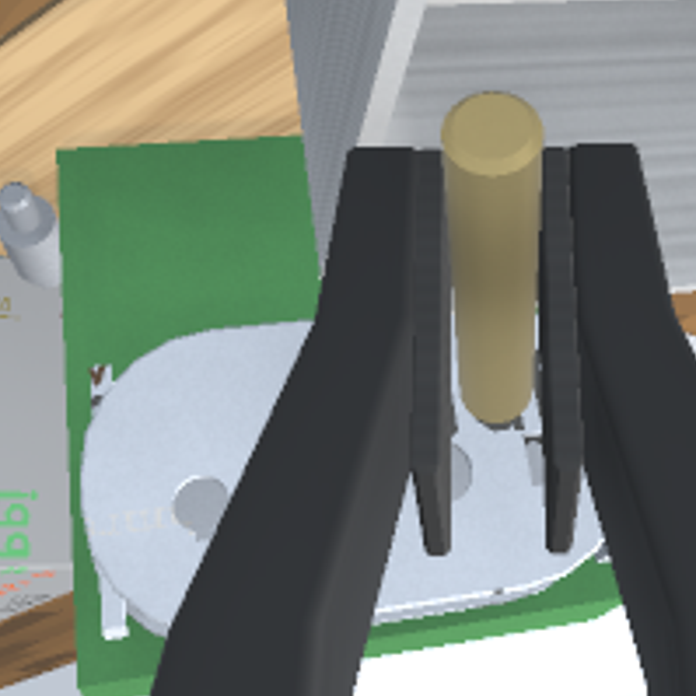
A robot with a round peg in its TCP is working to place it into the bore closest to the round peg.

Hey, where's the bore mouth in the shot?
(441, 471)
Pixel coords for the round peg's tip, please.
(496, 391)
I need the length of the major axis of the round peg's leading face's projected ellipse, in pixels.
57 px
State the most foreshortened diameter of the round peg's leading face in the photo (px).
53 px
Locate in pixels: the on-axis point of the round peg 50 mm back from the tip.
(492, 168)
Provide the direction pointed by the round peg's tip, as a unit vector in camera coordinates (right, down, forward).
[0.00, 0.55, 0.83]
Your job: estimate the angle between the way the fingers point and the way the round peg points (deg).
90.0°
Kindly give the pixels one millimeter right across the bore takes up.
6.6
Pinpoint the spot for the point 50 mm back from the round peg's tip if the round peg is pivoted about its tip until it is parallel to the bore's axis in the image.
(617, 224)
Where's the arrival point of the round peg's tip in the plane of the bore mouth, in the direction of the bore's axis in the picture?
(434, 475)
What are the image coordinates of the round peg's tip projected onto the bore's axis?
(504, 386)
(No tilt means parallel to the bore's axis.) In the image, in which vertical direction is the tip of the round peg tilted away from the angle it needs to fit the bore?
Down
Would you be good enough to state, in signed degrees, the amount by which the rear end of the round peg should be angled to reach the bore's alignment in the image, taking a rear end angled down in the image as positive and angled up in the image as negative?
+5.8°
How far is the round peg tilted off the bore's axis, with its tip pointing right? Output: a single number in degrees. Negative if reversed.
12.7
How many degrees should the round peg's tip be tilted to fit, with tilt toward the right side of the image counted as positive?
-12.7°
